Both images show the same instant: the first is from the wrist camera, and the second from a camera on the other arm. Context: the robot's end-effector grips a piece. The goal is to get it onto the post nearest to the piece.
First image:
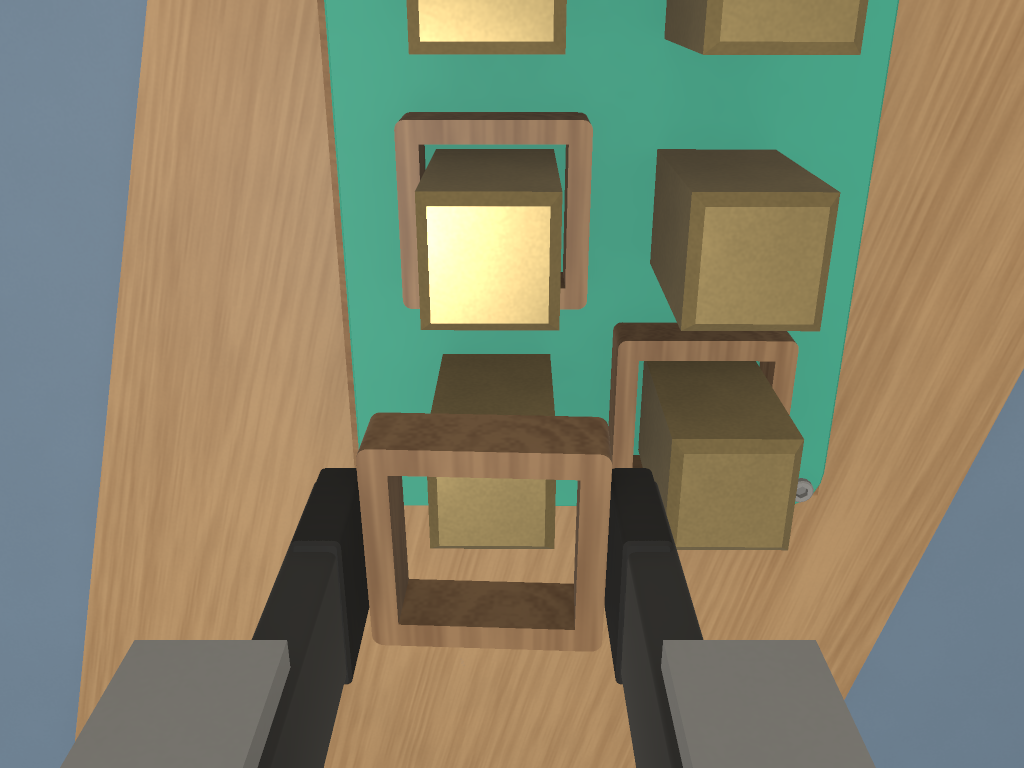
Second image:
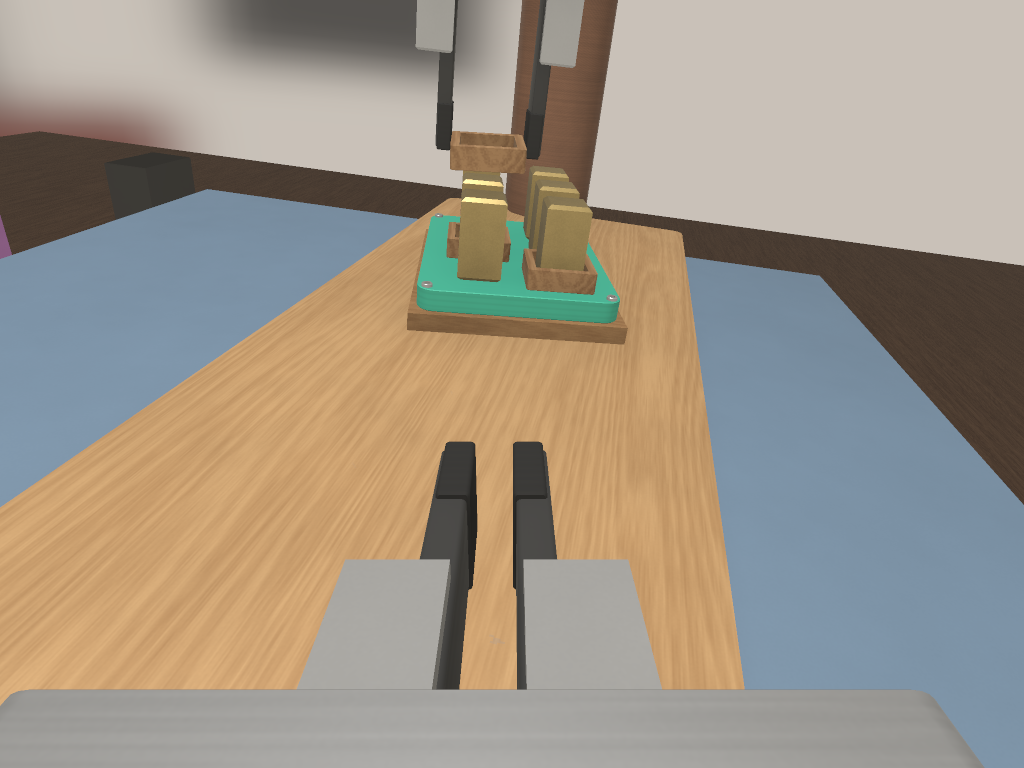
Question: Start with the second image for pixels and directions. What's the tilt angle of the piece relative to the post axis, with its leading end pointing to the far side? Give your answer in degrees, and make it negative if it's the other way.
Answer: 3
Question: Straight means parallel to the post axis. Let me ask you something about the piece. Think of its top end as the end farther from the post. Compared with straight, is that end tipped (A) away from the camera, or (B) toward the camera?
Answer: B
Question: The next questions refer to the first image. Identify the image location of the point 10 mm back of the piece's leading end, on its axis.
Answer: [485, 549]
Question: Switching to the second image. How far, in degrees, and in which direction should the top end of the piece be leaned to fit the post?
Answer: 2° to the right
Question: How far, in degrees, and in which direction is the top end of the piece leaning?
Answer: 2° to the left
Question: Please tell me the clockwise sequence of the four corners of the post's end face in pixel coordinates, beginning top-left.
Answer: [465, 188], [502, 191], [504, 200], [465, 196]
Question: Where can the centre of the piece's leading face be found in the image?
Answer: [487, 163]
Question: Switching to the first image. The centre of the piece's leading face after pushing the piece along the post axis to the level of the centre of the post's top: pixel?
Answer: [492, 469]
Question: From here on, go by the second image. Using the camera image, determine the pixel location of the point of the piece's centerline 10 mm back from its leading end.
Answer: [487, 143]
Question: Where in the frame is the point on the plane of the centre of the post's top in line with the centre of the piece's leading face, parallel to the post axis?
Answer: [484, 191]
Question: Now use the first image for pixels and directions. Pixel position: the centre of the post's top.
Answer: [491, 500]
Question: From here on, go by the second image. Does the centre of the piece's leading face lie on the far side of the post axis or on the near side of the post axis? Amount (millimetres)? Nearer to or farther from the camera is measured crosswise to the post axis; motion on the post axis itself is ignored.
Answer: far side, 6.6 mm
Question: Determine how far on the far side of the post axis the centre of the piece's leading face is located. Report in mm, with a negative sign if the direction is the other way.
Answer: 6.6
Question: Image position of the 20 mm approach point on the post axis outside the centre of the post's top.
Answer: [487, 155]
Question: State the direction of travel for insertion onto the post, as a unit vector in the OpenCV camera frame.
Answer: [-0.10, 0.87, 0.48]
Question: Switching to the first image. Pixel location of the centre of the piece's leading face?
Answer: [489, 512]
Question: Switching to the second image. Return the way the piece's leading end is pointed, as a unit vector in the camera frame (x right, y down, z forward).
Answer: [-0.07, 0.84, 0.53]
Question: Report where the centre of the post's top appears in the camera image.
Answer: [484, 194]
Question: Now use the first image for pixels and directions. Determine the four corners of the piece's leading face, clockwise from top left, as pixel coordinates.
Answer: [369, 411], [608, 416], [598, 604], [384, 598]
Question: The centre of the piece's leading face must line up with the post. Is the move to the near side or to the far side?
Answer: far side
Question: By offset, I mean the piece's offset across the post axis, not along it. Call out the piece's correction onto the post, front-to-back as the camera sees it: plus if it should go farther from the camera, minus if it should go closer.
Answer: +6.6 mm
